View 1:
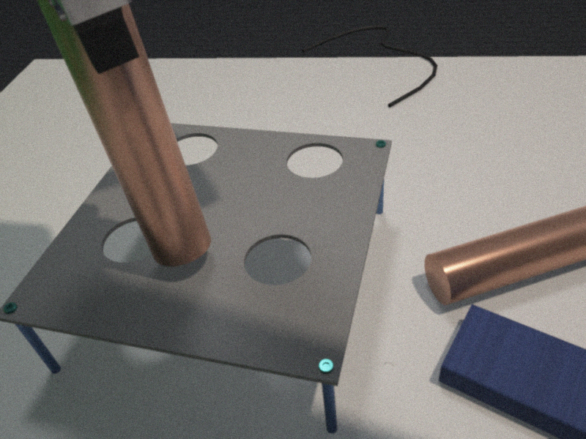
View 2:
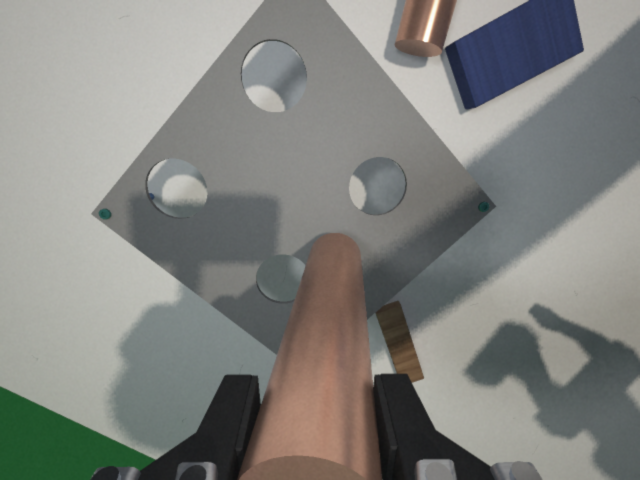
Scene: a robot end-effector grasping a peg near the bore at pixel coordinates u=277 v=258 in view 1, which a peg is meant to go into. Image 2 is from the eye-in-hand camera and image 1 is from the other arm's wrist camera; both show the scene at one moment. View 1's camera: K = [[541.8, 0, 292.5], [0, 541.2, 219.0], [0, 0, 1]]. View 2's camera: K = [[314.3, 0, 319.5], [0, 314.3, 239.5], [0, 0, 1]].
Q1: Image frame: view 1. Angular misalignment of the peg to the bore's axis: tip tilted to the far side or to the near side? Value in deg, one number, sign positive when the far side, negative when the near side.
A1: -7.5
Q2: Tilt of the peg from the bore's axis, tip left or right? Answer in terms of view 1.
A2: right
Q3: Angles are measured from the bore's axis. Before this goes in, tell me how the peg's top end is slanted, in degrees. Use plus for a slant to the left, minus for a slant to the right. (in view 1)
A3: +3.3°
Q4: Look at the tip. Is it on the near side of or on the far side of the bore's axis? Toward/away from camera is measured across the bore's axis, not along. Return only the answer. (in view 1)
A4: far side
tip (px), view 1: (181, 245)
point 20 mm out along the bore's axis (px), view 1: (272, 228)
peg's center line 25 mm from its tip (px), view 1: (164, 202)
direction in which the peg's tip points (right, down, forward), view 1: [0.18, 0.78, 0.60]
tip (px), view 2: (335, 257)
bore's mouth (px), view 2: (378, 187)
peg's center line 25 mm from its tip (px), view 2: (332, 277)
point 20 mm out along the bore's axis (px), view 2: (387, 193)
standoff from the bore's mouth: 10.0 mm
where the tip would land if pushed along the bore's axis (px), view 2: (333, 250)
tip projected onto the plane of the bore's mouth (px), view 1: (186, 260)
